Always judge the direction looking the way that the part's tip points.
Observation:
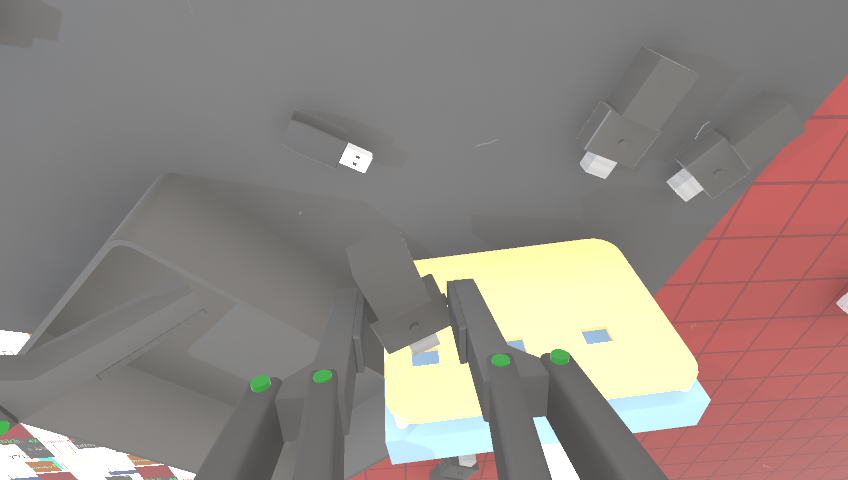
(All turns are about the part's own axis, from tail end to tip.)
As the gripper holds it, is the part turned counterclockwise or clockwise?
counterclockwise
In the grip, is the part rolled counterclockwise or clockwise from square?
counterclockwise
